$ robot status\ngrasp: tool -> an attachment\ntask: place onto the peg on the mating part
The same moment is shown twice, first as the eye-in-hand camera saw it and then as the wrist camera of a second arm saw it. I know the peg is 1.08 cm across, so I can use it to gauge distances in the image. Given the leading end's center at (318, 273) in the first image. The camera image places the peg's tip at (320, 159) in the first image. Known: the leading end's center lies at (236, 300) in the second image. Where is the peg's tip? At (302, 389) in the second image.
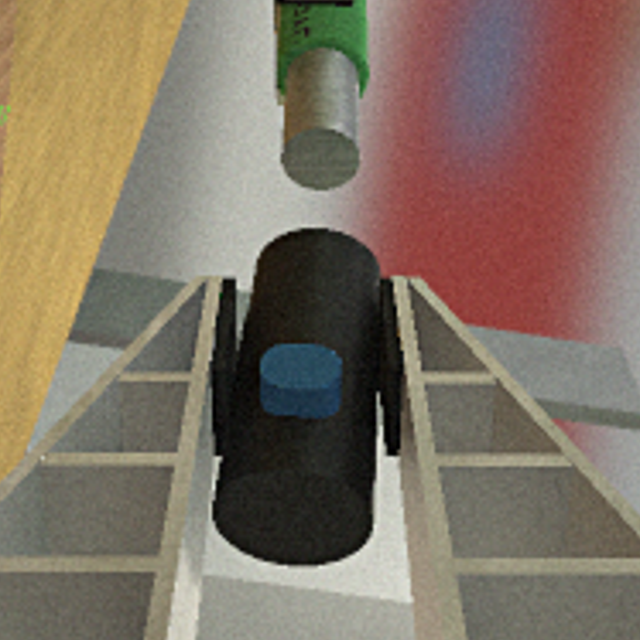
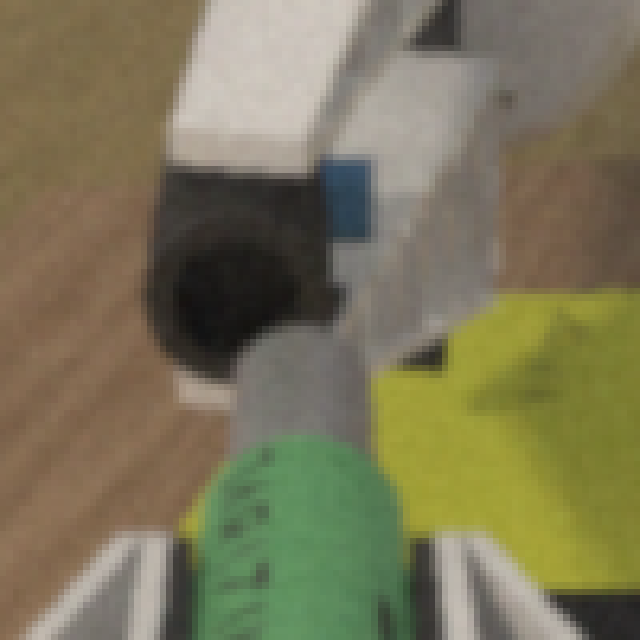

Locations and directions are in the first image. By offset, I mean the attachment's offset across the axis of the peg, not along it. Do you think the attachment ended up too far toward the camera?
No
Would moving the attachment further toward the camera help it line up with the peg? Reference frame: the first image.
Yes
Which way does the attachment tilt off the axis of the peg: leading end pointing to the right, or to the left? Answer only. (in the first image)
right
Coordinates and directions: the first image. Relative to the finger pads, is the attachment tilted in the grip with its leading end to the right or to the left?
right
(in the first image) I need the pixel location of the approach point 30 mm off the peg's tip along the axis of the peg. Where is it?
(317, 318)
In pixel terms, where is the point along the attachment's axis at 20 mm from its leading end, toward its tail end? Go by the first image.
(305, 394)
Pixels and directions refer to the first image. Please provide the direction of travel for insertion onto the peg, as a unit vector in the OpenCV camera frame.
[0.02, -0.61, 0.79]
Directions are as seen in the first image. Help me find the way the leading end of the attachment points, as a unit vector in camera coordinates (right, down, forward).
[0.07, -0.61, 0.79]
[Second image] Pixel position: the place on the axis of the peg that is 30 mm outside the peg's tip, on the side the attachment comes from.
(302, 239)
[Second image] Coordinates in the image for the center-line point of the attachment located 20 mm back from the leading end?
(242, 222)
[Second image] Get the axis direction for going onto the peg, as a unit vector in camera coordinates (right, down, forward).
[0.00, 0.44, -0.90]
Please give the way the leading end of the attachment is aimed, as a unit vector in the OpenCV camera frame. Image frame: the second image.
[0.00, 0.39, -0.92]
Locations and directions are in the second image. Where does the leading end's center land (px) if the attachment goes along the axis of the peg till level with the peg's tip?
(231, 390)
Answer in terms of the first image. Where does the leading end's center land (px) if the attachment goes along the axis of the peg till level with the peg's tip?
(320, 191)
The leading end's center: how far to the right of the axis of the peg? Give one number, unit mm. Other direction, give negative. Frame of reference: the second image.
-5.5
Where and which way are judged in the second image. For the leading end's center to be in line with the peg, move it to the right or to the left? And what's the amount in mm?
5.5 mm right
